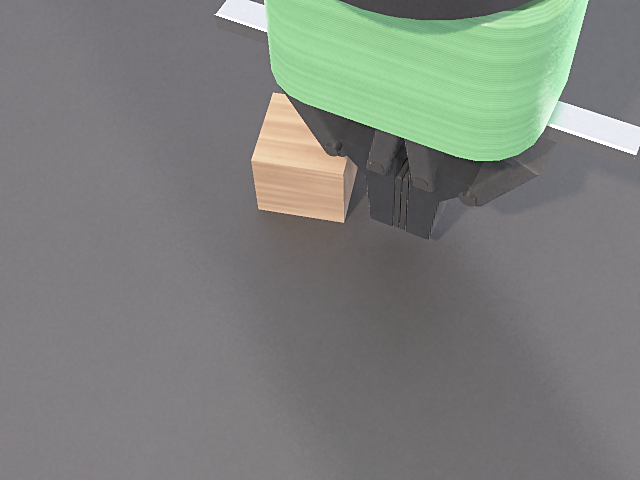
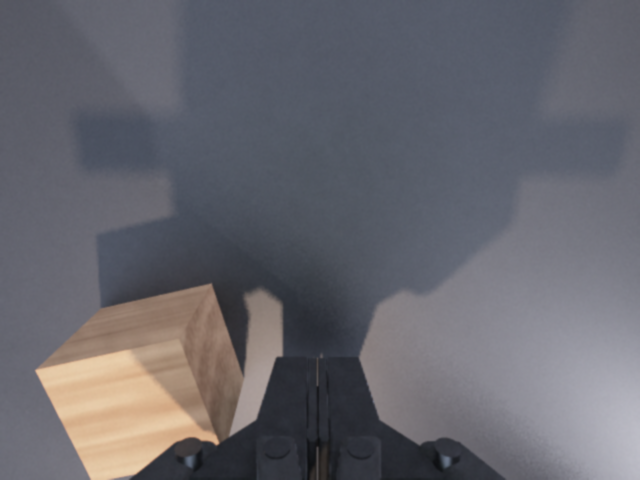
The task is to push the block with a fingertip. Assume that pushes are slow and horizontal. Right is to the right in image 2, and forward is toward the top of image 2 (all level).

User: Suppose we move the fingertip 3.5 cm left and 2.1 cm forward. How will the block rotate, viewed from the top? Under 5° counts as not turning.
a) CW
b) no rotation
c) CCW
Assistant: c

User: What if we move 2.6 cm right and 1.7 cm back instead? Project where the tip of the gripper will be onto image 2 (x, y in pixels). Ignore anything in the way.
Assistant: (414, 436)

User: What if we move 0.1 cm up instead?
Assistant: (317, 384)
